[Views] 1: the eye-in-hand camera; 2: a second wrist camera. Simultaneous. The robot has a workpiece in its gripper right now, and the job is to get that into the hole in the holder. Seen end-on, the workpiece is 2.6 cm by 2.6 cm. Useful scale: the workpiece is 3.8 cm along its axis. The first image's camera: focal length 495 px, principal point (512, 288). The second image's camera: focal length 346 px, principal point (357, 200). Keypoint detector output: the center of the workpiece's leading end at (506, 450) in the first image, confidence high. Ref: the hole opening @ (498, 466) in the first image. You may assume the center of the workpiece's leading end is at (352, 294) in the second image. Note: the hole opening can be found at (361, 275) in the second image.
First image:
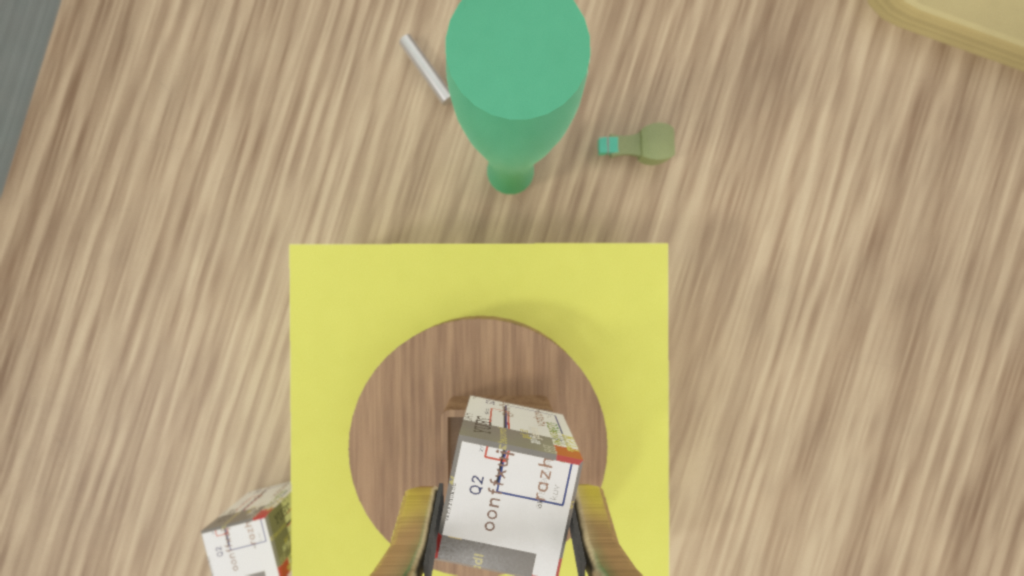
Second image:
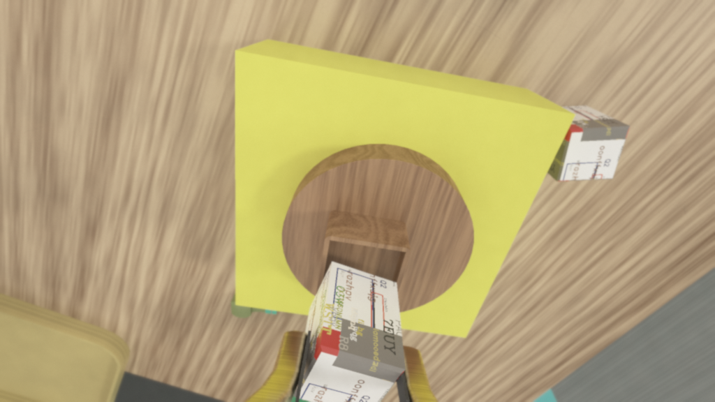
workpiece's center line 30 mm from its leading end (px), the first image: (507, 495)
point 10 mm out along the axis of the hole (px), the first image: (498, 480)
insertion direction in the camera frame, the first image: [-0.02, 0.00, 1.00]
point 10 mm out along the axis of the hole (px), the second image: (360, 293)
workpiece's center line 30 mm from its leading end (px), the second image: (348, 362)
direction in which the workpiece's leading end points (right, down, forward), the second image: [0.03, -0.49, 0.87]
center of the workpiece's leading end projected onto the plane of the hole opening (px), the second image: (352, 286)
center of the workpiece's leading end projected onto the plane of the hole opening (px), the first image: (506, 444)
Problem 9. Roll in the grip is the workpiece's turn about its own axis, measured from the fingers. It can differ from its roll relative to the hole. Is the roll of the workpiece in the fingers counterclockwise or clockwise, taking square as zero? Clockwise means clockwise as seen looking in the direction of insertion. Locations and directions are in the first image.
clockwise
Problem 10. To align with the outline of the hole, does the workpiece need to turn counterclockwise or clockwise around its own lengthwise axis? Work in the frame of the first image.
counterclockwise
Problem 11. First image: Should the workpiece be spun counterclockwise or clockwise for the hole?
Counterclockwise
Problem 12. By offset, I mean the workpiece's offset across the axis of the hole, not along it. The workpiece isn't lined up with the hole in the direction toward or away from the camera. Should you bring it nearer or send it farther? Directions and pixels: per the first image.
Farther
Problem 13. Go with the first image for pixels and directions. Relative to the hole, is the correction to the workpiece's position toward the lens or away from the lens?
Away from the lens
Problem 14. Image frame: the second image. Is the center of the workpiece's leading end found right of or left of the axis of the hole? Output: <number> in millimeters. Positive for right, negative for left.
-3.3
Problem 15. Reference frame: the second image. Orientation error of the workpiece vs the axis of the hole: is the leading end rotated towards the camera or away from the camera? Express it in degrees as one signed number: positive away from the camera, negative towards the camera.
0.0
